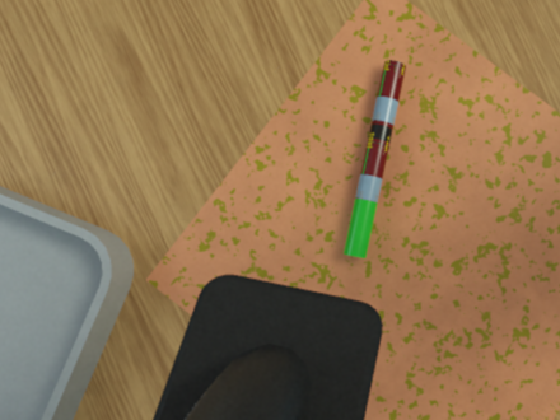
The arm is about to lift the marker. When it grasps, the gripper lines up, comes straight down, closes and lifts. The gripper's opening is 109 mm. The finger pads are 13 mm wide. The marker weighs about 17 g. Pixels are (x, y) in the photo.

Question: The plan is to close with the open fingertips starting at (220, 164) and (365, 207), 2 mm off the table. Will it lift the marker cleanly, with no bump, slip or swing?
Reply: No.
